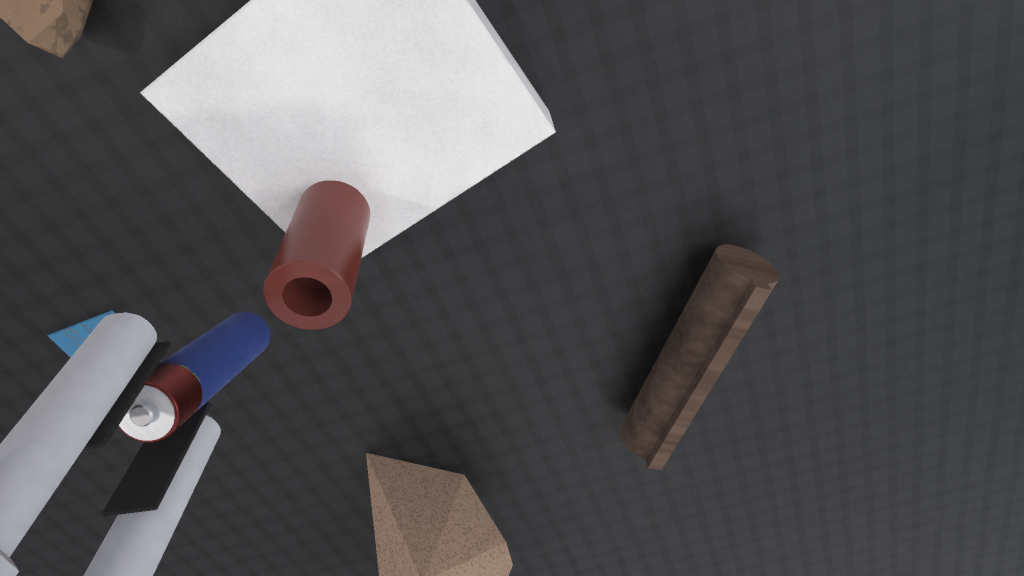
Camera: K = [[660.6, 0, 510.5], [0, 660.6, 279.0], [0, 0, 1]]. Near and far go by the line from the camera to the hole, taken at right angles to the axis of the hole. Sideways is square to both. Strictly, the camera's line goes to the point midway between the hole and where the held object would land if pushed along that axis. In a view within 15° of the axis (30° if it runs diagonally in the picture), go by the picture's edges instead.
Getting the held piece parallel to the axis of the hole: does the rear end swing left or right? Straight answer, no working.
Right
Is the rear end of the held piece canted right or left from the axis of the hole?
Left
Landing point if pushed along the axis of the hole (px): (256, 310)
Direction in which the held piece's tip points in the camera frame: [-0.02, -0.21, 0.98]
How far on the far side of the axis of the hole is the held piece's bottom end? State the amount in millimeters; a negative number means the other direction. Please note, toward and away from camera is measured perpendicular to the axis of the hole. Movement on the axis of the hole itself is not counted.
8
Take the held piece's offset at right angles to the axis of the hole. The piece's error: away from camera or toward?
Away from the camera.
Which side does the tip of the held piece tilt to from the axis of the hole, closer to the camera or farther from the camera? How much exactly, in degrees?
Farther, 19°
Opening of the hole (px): (307, 297)
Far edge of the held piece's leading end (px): (238, 352)
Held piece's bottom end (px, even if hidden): (247, 333)
